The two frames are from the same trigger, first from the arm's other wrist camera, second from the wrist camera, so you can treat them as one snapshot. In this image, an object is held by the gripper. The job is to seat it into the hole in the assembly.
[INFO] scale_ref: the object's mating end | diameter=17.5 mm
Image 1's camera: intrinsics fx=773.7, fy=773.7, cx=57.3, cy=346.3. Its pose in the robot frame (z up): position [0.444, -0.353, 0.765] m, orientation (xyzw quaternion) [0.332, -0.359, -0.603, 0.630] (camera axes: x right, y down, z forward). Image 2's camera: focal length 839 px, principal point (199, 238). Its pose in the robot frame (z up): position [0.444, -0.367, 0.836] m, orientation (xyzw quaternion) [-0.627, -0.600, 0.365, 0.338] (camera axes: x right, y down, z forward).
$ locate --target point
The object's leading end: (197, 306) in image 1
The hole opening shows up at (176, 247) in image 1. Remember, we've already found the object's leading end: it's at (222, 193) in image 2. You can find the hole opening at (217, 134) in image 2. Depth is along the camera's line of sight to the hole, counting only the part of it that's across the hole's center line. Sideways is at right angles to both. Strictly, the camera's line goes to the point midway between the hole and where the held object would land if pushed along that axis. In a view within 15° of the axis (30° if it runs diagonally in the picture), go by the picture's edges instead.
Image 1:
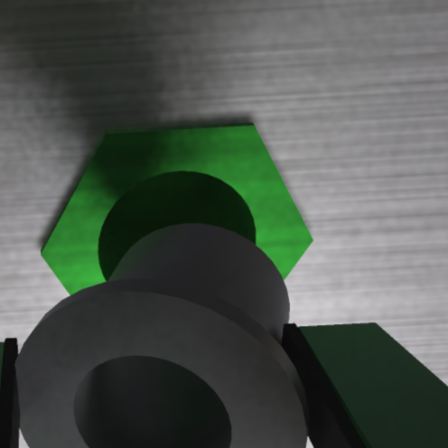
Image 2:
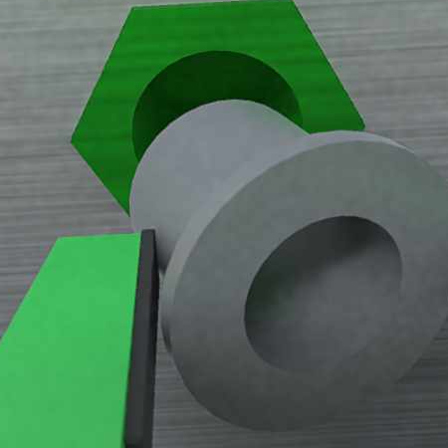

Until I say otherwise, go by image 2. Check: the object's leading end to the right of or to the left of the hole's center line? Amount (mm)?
0.0 mm
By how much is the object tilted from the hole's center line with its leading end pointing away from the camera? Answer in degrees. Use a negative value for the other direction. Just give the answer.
0.7
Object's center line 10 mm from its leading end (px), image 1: (175, 361)
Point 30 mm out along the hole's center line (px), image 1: (231, 401)
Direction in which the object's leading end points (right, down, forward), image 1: [0.34, -0.53, 0.78]
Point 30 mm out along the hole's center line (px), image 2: (231, 295)
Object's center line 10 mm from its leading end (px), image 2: (270, 241)
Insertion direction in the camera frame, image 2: [-0.01, -0.50, 0.86]
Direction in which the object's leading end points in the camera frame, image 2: [-0.36, -0.43, 0.82]
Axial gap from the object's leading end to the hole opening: 13.7 mm
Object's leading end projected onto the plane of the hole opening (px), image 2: (217, 133)
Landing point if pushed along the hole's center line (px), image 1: (176, 248)
